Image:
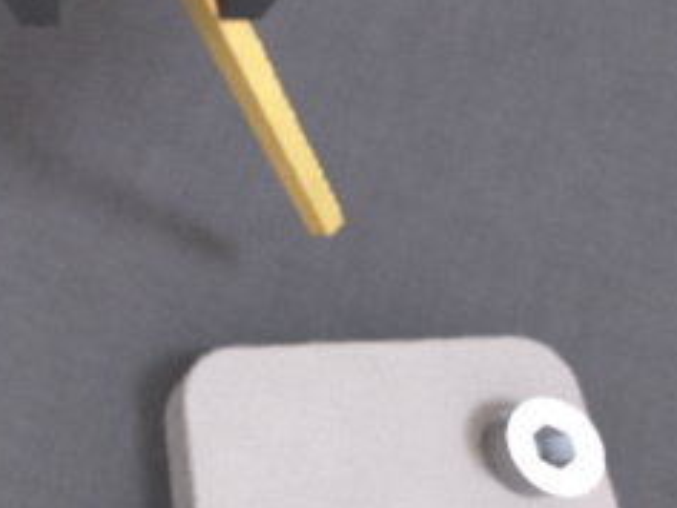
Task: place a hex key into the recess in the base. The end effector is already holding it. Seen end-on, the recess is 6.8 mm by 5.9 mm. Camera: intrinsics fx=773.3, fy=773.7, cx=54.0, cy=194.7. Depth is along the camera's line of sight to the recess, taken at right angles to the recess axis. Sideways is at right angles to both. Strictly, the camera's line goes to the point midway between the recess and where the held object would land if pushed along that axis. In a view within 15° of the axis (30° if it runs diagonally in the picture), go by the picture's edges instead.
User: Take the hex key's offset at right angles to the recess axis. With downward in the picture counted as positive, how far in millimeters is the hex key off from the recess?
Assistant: -43.7 mm
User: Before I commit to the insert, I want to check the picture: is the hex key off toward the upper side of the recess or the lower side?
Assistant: It's off toward the upper side in the picture.
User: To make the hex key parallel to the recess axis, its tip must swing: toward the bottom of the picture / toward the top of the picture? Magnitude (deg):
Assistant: 25° up
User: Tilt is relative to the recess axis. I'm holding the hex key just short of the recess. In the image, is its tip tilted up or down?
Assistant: Down
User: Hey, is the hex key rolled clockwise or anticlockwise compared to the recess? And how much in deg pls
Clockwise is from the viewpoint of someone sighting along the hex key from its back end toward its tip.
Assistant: 3° anticlockwise
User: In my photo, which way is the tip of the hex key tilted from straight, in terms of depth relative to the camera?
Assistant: Away from the camera
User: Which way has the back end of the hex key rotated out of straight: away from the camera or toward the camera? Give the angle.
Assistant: Toward the camera, 23°
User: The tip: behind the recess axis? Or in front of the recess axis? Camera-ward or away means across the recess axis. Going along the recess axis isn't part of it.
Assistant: in front
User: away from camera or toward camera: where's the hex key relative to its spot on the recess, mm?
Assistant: toward camera, 10.3 mm
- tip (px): [324, 222]
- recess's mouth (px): [555, 446]
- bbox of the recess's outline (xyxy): [533, 423, 578, 469]
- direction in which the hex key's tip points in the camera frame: [0.50, 0.55, 0.67]
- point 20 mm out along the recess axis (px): [655, 424]
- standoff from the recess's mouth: 2.8 mm
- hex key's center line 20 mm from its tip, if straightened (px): [373, 164]
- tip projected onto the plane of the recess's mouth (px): [319, 228]
